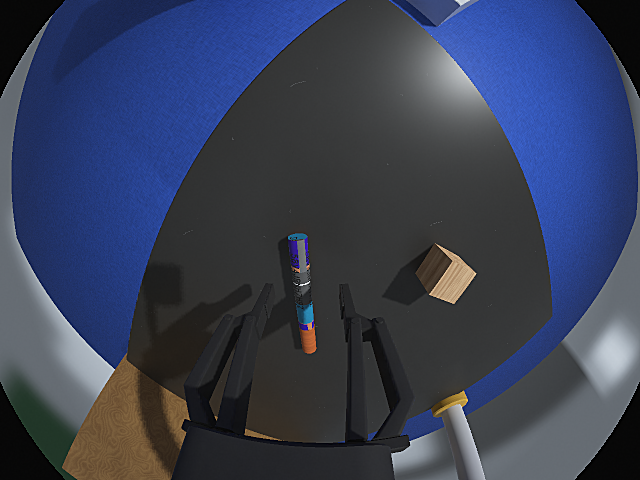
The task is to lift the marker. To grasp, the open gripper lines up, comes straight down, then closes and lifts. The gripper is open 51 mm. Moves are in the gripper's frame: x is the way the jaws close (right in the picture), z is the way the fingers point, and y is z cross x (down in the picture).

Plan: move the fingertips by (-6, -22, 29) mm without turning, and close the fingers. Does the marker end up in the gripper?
Yes.

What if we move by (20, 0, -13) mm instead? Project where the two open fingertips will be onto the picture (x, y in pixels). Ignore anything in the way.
(298, 301) and (367, 300)

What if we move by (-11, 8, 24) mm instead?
(269, 281) and (325, 281)

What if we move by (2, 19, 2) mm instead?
(280, 306) and (341, 306)

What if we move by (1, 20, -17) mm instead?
(275, 322) and (341, 323)

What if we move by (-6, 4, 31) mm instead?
(275, 273) and (330, 274)
